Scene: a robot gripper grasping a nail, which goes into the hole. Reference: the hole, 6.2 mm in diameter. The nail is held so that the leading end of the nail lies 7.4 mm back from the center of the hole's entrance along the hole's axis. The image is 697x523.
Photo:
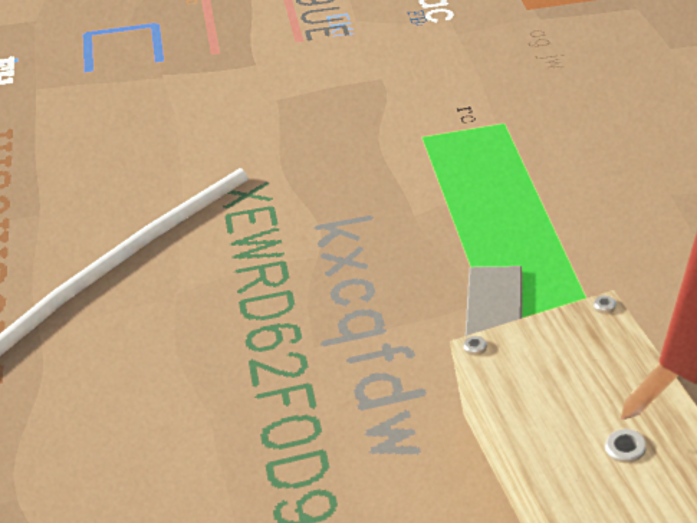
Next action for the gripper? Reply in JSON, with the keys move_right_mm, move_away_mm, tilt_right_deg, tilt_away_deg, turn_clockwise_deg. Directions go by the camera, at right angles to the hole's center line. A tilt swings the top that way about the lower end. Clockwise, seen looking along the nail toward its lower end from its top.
{"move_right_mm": 1.1, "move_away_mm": -1.7, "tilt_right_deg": -22, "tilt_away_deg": 16, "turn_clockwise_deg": 0}
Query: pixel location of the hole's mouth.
(625, 443)
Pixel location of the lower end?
(621, 419)
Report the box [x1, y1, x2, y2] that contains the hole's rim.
[613, 434, 637, 452]
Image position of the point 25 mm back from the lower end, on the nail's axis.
(663, 375)
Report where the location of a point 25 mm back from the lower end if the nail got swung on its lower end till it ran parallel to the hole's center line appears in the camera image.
(622, 345)
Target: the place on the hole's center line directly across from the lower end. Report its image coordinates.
(626, 424)
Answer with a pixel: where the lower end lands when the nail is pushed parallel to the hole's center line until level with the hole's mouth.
(621, 438)
